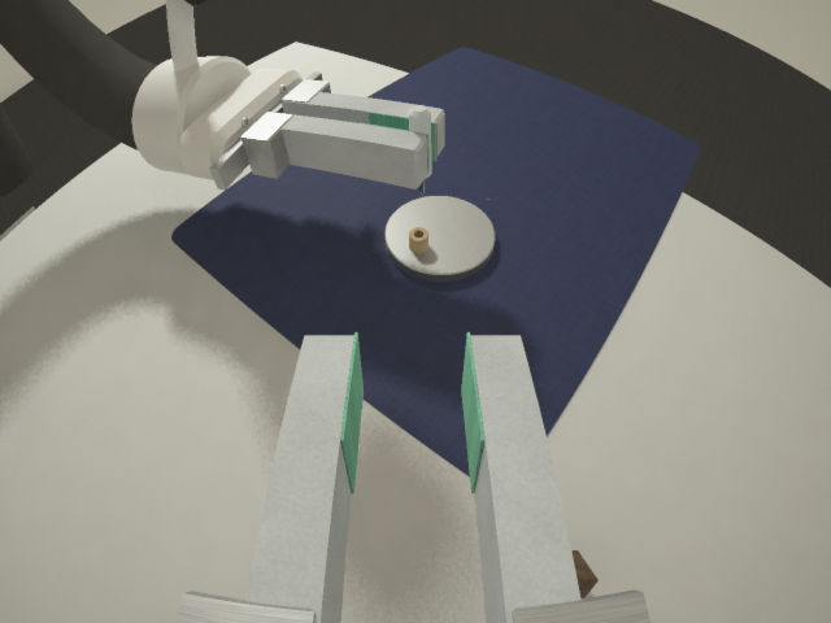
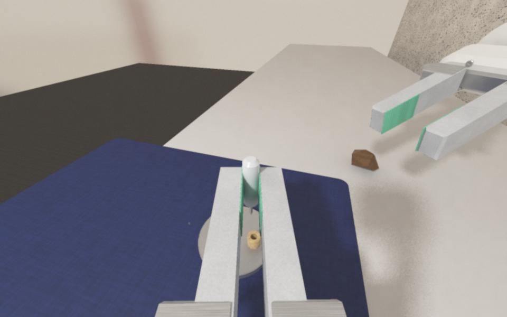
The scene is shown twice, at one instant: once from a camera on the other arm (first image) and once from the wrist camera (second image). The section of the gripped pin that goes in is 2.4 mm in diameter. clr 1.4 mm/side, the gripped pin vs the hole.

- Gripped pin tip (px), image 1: (422, 195)
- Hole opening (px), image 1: (418, 233)
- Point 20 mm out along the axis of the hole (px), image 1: (418, 206)
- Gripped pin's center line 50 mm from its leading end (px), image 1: (419, 109)
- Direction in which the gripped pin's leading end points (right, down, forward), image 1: [0.03, 0.57, 0.82]
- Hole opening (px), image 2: (254, 236)
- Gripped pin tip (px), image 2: (251, 214)
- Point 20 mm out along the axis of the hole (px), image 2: (254, 220)
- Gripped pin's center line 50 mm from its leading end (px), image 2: (250, 160)
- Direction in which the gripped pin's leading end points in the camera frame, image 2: [-0.01, 0.79, 0.61]
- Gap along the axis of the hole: 25.4 mm
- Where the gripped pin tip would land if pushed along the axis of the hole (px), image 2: (250, 235)
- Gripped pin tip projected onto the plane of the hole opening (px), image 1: (422, 231)
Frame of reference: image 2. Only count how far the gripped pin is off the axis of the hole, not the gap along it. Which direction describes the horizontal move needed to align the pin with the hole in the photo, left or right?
Right
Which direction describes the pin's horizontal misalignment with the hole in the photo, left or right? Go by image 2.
Left
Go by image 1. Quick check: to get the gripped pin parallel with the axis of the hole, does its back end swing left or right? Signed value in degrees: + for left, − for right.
-1
